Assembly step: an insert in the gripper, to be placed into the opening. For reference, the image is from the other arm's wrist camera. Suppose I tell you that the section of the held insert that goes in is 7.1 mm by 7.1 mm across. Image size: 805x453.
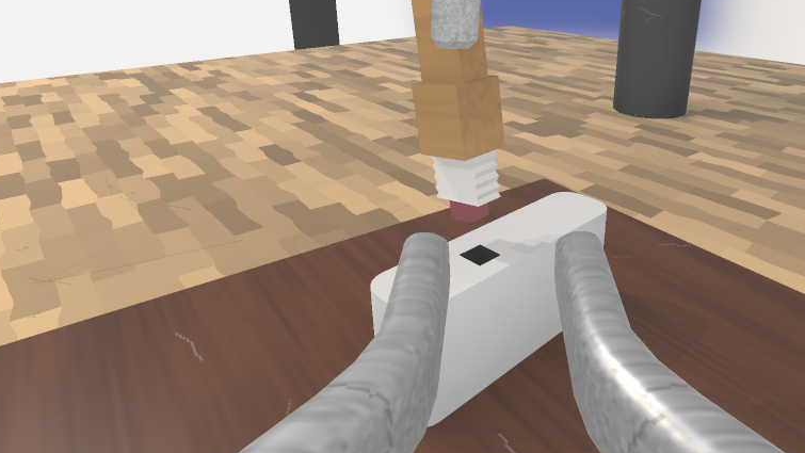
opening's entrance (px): [479, 254]
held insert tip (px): [470, 216]
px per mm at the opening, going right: 3.8
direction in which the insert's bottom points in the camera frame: [0.10, 0.96, 0.27]
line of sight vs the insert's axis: 69.6°
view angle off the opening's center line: 59.8°
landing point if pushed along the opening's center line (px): [470, 244]
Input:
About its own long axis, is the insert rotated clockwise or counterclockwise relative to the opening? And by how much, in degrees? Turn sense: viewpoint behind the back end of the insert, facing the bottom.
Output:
1.5° counterclockwise
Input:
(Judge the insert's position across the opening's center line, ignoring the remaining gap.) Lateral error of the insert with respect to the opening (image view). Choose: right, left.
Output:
Left
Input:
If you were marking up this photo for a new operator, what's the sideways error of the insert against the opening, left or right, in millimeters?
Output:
Left, 2.4 mm
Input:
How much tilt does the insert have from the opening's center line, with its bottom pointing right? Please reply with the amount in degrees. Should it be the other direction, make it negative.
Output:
+5.8
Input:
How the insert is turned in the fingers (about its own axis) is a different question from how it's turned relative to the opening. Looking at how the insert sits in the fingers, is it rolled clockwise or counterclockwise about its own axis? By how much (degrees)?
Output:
31.7° counterclockwise
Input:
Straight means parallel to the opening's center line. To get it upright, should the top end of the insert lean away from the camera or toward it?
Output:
toward
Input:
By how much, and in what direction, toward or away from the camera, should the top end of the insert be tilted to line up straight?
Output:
5.7° toward the camera
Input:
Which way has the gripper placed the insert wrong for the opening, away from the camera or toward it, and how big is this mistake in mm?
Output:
Away from the camera, 5.5 mm.
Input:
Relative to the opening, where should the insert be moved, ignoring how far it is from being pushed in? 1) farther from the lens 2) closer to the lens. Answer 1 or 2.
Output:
2
